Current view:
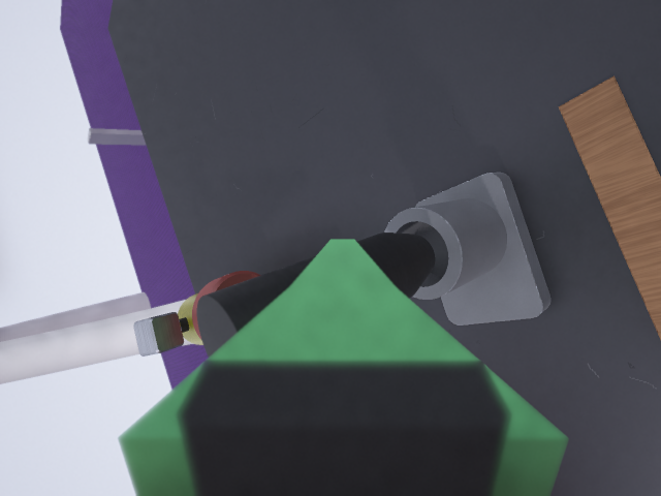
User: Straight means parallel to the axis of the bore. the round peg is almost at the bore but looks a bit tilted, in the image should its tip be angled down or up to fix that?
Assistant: its tip should be angled down.
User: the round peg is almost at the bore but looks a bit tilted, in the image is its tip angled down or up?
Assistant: its tip is angled up.
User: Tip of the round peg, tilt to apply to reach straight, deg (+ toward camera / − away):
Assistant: -3°
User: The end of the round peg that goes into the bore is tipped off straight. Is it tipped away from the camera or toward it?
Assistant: toward
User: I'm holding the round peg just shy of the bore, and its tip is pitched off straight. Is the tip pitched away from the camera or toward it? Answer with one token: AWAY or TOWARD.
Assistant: TOWARD
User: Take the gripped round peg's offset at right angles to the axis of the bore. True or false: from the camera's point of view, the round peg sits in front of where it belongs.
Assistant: True
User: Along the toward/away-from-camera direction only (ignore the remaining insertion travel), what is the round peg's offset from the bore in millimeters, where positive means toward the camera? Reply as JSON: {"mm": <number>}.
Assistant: {"mm": 3.1}
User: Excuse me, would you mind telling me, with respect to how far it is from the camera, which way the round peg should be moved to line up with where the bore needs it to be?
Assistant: Farther from the camera
